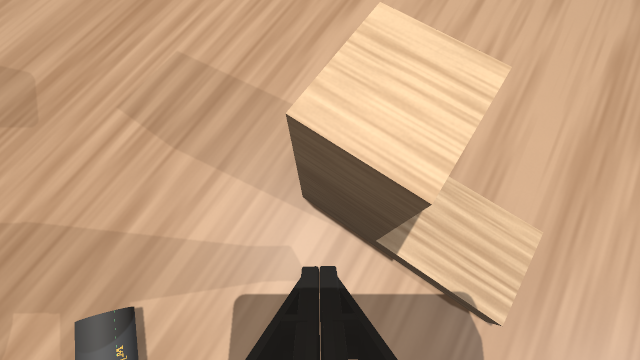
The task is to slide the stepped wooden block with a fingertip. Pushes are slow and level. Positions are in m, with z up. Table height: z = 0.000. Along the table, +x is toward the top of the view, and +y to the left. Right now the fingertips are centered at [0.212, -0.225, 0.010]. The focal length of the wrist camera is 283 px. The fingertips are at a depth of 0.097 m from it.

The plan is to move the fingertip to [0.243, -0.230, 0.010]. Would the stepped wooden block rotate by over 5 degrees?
Yes

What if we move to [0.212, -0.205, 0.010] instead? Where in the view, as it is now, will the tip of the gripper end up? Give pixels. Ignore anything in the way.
[260, 279]

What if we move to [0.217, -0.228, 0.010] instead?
[326, 263]
